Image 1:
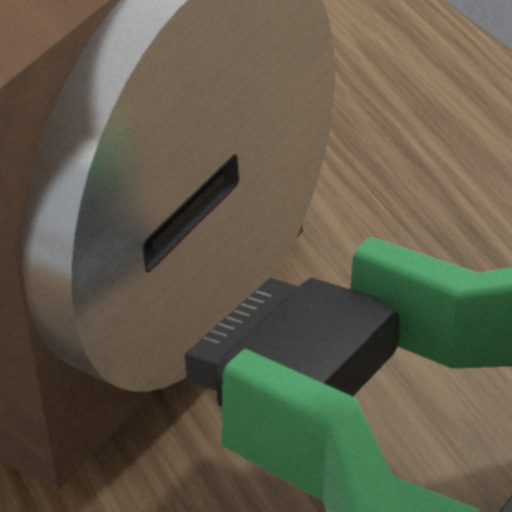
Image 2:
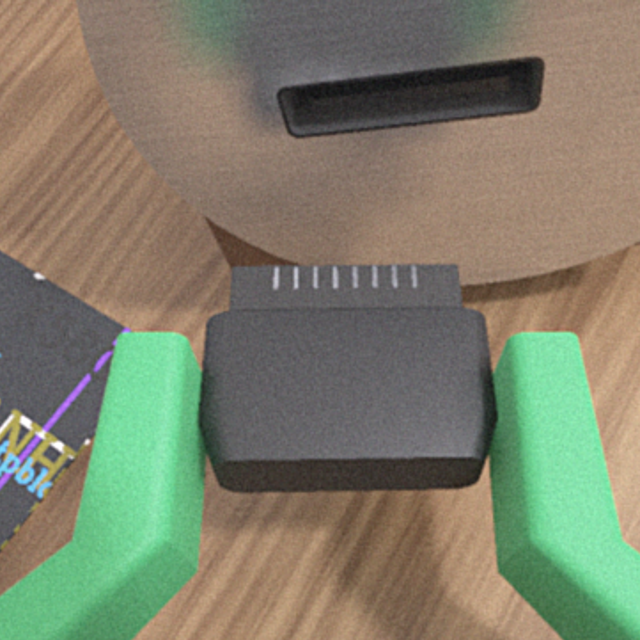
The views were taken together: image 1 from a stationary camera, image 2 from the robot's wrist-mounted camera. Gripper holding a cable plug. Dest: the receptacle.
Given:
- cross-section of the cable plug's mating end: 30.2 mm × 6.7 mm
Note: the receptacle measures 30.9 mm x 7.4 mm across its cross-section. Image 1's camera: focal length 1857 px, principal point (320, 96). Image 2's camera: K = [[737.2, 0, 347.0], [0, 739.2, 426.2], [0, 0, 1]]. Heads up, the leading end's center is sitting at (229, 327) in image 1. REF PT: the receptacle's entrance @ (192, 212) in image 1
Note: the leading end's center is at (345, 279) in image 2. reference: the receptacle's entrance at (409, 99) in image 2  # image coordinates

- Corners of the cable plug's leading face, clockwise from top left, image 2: (231, 265), (458, 262), (452, 293), (237, 296)
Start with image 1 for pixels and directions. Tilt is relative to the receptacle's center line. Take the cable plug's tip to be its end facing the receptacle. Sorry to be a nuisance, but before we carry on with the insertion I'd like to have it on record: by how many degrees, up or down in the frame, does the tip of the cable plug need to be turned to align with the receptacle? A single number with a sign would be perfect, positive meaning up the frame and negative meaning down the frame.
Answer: +5°
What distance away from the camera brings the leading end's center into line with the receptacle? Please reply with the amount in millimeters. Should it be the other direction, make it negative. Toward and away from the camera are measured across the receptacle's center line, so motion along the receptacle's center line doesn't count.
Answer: -5
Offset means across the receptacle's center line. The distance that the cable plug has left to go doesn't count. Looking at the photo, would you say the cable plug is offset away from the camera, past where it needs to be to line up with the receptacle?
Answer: Yes
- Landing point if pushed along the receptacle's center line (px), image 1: (168, 301)
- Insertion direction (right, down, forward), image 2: [0.00, -0.93, 0.38]
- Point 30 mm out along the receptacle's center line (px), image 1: (321, 263)
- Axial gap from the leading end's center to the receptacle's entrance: 15 mm
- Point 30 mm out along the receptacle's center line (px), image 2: (418, 312)
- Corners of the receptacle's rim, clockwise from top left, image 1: (143, 243), (235, 154), (238, 182), (147, 272)
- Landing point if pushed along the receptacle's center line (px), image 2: (345, 193)
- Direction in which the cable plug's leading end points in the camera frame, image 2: [-0.02, -0.89, 0.46]
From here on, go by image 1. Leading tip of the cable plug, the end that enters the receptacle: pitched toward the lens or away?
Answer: Away
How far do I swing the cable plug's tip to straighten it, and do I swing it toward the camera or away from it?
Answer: 3°, toward the camera
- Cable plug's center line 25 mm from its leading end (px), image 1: (339, 363)
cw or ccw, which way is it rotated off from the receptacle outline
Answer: cw
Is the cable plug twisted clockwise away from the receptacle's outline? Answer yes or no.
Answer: Yes
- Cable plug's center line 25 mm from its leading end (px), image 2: (348, 444)
